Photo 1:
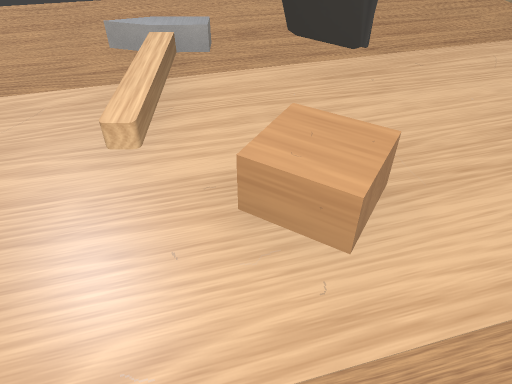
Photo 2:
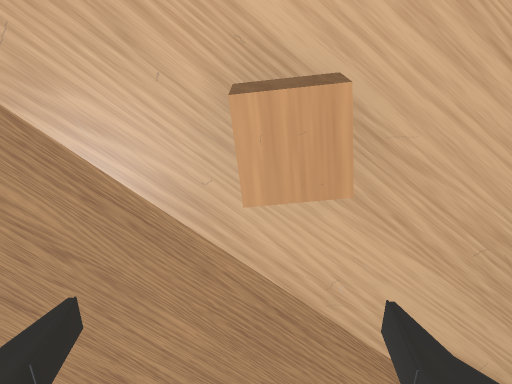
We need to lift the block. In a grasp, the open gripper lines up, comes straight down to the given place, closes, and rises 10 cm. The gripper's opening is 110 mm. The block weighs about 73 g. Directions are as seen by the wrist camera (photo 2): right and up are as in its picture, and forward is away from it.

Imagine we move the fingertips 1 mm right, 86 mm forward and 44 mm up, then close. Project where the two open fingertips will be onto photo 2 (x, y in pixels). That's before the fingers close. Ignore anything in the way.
(147, 192) and (337, 193)

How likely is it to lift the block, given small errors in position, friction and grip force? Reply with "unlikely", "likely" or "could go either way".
unlikely
